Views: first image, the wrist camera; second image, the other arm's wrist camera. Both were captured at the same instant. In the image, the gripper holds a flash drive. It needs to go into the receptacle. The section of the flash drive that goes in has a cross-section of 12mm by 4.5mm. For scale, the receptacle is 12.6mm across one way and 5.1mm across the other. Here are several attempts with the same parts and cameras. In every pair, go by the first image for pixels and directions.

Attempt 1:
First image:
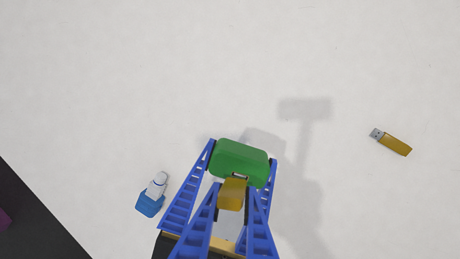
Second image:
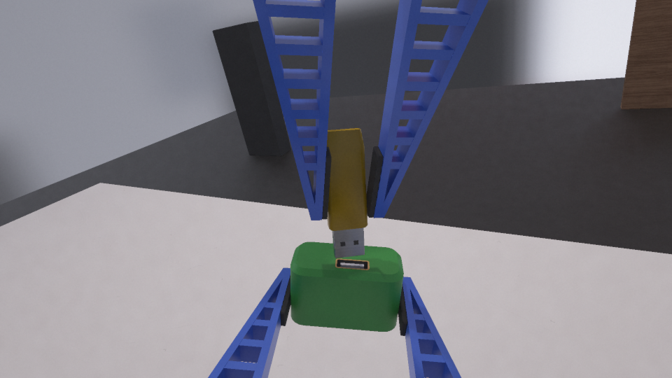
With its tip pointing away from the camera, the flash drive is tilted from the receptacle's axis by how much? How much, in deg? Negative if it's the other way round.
13

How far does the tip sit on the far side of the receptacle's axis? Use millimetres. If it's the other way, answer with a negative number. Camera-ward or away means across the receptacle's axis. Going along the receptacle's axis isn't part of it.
-1

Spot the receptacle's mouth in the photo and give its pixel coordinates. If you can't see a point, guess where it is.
(239, 177)

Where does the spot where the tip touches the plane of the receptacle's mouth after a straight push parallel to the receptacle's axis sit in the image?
(237, 176)

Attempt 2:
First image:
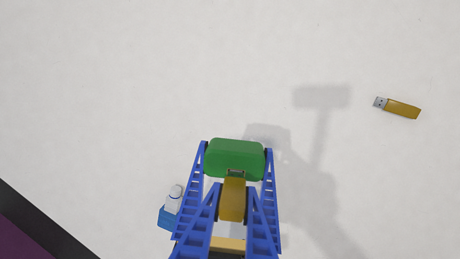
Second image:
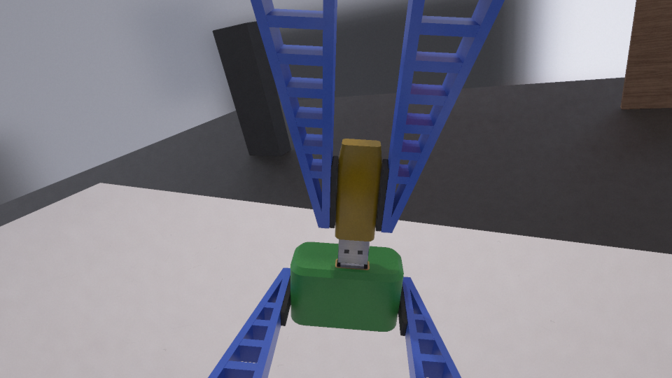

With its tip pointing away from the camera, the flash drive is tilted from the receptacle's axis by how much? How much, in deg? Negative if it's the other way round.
0

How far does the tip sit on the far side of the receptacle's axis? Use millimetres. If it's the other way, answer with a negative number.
0

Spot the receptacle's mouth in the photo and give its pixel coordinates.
(235, 172)

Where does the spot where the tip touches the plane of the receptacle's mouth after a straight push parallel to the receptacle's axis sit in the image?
(235, 172)

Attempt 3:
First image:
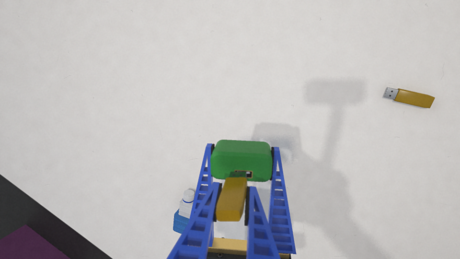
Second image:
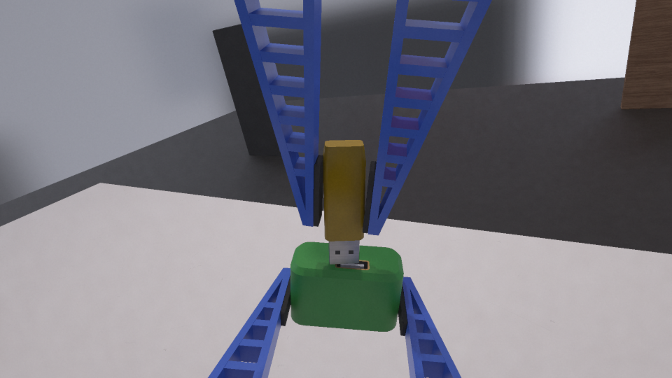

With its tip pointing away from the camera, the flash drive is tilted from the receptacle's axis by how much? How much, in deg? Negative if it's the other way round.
0

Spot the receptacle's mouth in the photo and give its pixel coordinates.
(243, 174)

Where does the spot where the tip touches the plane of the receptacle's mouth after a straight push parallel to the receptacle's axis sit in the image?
(238, 173)
